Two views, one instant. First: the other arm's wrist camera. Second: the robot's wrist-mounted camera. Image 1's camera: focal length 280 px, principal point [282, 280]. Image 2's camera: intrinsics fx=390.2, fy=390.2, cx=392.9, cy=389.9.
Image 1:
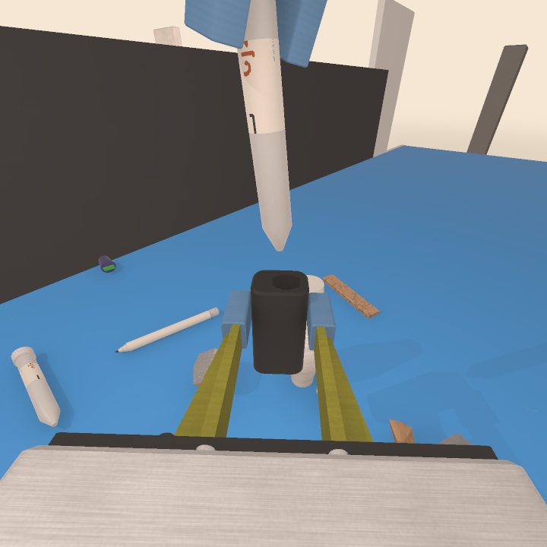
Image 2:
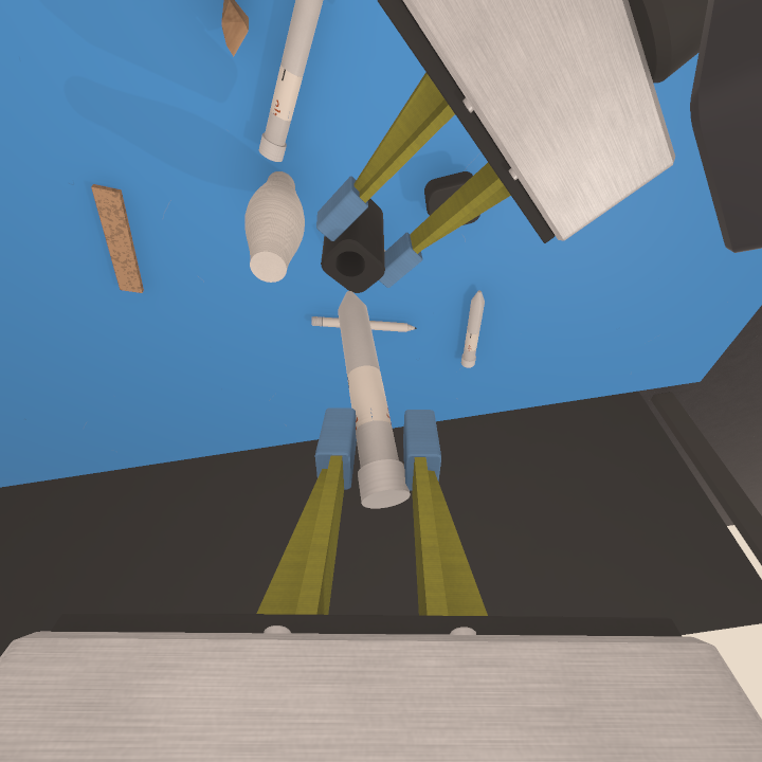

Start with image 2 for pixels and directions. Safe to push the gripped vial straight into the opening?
Not yet. Tilt the gripped vial's rear end 8.5 degrees left, pivoting on its tip. Move the gripped vial 5 mm toward the camera. Then push it straight in.
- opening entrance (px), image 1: [286, 281]
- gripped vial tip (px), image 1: [279, 249]
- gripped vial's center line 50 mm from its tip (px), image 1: [267, 133]
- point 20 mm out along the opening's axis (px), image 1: [287, 244]
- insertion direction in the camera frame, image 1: [-0.02, 0.87, 0.49]
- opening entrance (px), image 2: [350, 264]
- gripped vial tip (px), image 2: [349, 293]
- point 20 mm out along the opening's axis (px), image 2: [349, 291]
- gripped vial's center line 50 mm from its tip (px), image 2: [363, 374]
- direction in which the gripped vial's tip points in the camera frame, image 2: [-0.18, -0.80, 0.57]
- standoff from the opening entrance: 16 mm
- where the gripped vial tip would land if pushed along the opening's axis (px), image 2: [350, 273]
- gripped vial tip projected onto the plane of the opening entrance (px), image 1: [279, 277]
